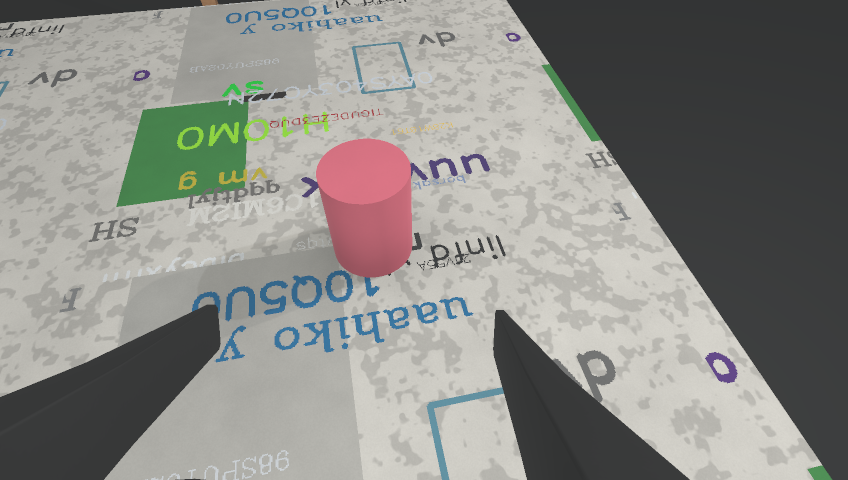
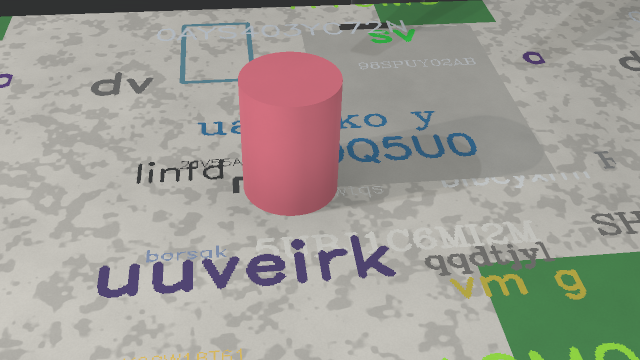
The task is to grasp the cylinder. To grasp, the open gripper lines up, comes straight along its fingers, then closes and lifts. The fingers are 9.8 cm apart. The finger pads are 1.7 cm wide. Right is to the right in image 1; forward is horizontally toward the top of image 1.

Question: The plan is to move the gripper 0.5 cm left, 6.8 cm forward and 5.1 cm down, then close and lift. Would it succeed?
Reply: No

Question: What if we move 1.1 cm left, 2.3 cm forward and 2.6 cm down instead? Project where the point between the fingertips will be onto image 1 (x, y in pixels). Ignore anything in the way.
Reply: (342, 308)

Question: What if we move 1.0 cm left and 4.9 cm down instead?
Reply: (345, 379)
